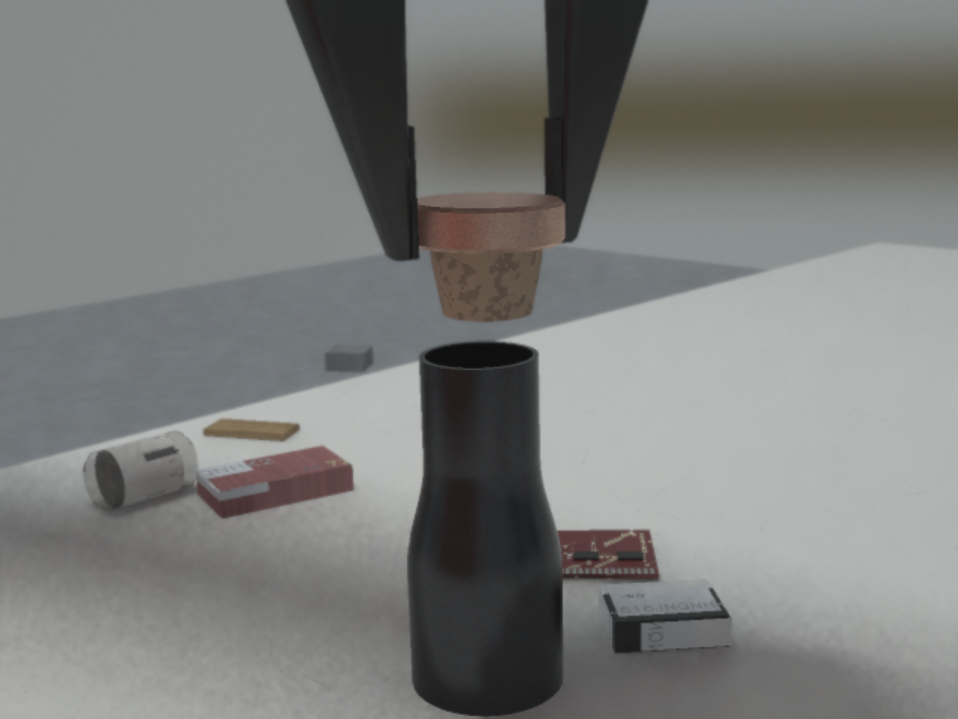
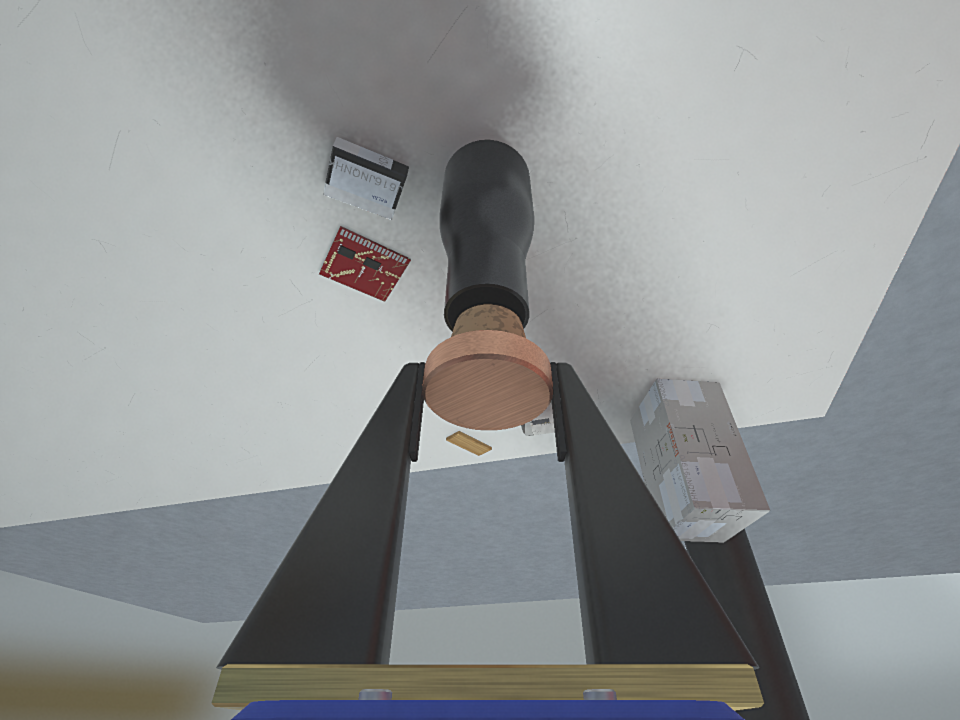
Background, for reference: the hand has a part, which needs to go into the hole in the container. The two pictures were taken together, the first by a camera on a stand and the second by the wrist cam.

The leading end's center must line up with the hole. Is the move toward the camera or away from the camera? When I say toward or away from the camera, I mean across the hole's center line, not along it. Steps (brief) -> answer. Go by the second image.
The second image: leading end at [488, 328], hole at [486, 316]
The first image: leading end at [487, 312], hole at [478, 354]
Let g be the gap along the axis, d the offset away from the second image's camera, and s the offset to the right in the second image
s ≈ 0.7 mm
In the second image it looks 4.0 mm out along the axis: 0.71 g + 0.7 d = 4.0
In the first image it looks 10.0 mm out along the axis: 0.97 g + 0.21 d - 0.11 s = 10.0
Solving: g = 11.7 mm, d = -6.2 mm
So: Away

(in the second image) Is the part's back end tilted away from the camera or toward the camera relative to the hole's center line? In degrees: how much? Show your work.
If it were straight, the part would be seen about 47° from end-on
It's seen about 47° from end-on
Its back end leans 47 - 47 = 0°
So: 0 degrees
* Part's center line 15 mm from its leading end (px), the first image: [486, 250]
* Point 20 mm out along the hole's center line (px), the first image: [476, 274]
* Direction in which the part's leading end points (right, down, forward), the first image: [0.01, 0.97, 0.24]
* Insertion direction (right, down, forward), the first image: [0.03, 0.97, 0.24]
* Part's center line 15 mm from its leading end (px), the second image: [488, 365]
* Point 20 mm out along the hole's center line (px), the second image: [486, 361]
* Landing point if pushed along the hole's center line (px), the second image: [488, 303]
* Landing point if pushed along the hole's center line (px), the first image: [488, 359]
